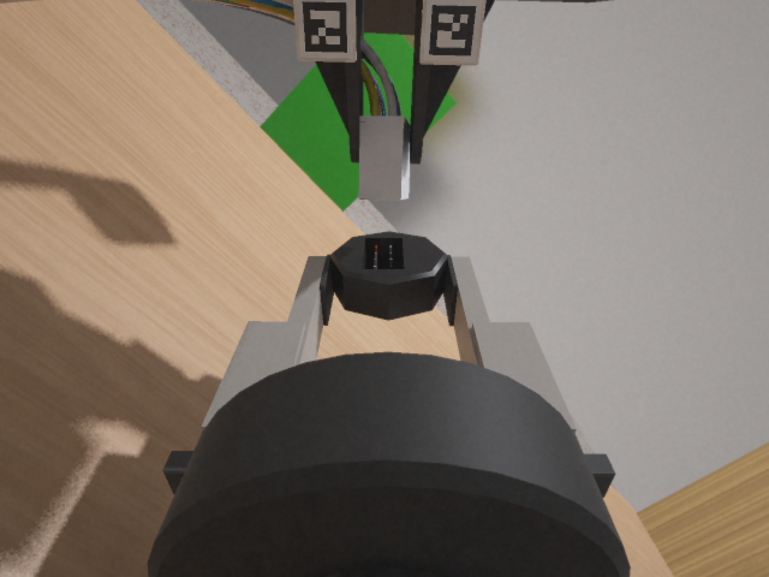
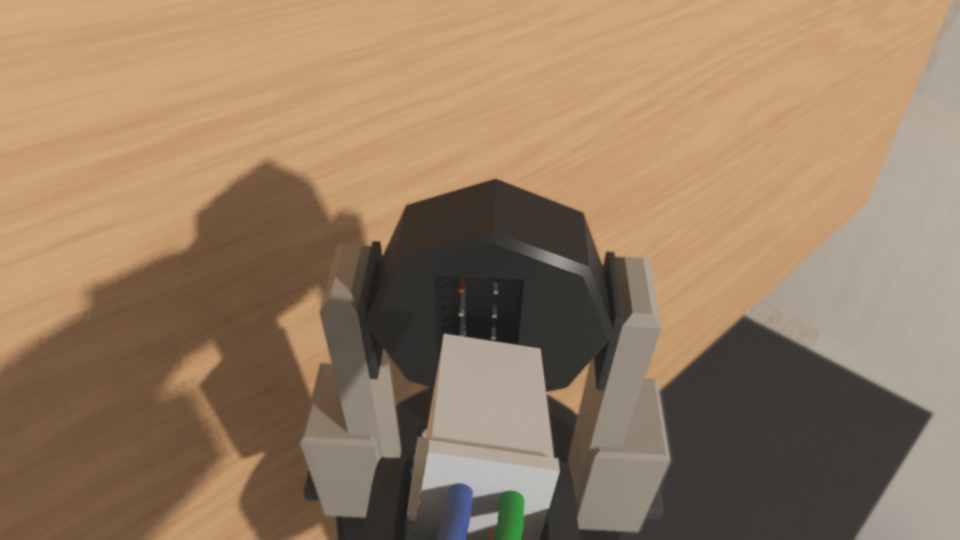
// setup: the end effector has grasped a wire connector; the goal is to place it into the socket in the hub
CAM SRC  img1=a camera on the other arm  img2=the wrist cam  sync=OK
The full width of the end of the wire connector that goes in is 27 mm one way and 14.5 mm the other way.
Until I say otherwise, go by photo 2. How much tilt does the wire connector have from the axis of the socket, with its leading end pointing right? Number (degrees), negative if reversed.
-1
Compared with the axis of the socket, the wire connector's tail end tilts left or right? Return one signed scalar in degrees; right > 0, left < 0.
1
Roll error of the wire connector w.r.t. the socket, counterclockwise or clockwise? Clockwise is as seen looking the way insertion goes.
Clockwise
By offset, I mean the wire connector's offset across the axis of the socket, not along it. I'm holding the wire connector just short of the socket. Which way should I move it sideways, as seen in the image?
Left.
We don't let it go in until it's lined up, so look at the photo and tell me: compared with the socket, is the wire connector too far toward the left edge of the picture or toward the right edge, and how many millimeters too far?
Toward the right edge, 0.8 mm
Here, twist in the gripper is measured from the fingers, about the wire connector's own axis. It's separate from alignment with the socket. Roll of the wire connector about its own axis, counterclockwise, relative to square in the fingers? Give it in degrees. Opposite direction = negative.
-8
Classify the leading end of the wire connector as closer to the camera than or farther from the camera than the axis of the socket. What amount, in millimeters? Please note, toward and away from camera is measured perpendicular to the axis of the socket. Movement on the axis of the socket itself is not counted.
Closer, 3.7 mm
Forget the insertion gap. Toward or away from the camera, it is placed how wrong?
Too much toward the camera
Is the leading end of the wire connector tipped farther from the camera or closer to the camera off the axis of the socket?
Farther
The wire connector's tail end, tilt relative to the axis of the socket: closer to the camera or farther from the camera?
Closer
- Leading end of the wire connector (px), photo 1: (385, 199)
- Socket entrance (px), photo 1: (383, 252)
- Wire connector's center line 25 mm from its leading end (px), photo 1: (387, 127)
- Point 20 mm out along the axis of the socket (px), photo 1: (383, 202)
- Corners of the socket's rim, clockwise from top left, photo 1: (365, 238), (402, 238), (404, 269), (361, 269)
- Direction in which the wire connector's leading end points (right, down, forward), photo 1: [-0.03, 0.97, 0.22]
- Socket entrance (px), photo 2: (477, 332)
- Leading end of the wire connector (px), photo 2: (477, 412)
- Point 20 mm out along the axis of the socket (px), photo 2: (471, 425)
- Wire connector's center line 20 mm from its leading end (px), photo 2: (474, 508)
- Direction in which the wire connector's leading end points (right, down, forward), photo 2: [0.01, -0.44, 0.90]
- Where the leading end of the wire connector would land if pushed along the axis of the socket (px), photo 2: (482, 319)
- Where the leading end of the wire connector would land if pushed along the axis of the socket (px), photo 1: (385, 248)
